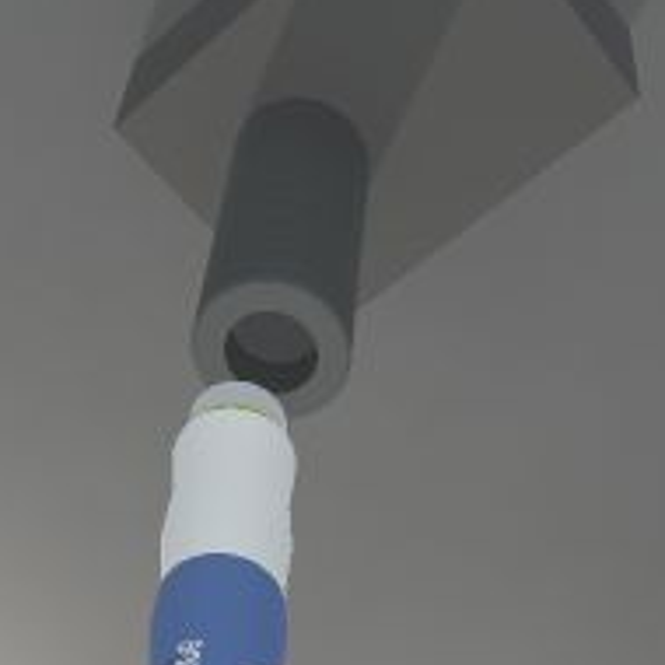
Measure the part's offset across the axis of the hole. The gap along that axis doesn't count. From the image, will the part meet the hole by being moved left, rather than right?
No

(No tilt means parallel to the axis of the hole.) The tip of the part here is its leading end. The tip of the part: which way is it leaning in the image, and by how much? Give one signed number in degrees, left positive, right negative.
2.6°

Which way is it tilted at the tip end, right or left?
left

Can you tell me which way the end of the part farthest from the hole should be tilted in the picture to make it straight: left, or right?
Left

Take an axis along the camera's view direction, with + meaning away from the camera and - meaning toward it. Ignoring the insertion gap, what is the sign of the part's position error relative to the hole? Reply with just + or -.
-

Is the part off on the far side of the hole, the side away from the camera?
No
